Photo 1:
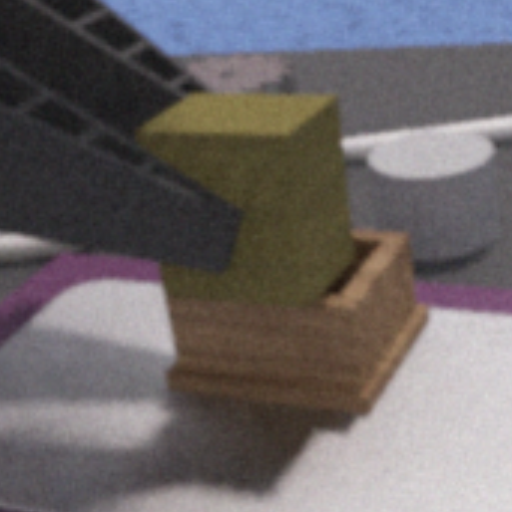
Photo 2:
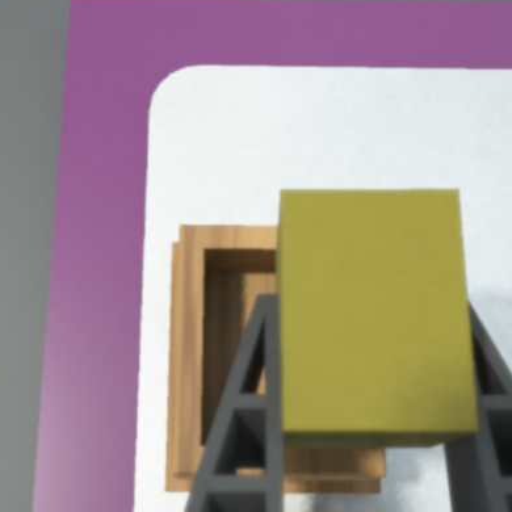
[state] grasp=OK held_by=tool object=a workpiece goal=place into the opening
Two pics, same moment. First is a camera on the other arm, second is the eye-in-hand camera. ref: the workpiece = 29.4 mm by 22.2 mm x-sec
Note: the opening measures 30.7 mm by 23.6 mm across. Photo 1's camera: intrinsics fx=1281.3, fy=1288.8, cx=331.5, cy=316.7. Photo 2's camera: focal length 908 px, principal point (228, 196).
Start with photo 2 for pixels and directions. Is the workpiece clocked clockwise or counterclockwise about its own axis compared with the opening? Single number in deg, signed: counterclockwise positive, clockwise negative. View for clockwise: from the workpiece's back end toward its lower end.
0.0

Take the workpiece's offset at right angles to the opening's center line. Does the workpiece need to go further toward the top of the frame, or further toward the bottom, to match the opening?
Further toward the top

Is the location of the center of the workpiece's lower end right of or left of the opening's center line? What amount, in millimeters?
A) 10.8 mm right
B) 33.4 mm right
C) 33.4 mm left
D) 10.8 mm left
A

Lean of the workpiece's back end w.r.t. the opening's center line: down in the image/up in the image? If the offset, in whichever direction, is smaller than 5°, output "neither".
neither

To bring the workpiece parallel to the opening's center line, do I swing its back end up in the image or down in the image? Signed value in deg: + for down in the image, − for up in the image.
-0.6

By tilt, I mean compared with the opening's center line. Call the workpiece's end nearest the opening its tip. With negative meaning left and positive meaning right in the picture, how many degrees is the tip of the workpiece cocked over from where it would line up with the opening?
2.8°

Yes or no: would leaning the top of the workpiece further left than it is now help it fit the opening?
no
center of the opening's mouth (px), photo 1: (288, 261)
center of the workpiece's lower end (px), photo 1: (260, 277)
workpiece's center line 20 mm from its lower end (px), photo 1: (246, 176)
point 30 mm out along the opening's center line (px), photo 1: (268, 114)
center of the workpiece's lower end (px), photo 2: (349, 348)
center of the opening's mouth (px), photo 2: (278, 344)
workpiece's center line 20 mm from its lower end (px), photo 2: (364, 323)
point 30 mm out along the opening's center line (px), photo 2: (294, 301)
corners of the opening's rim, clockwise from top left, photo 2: (203, 247), (351, 249), (358, 447), (200, 446)
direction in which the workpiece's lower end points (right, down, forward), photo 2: [0.03, 0.32, 0.95]
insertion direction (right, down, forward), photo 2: [-0.01, 0.33, 0.94]
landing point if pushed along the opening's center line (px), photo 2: (348, 350)
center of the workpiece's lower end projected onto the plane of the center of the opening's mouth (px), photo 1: (262, 286)
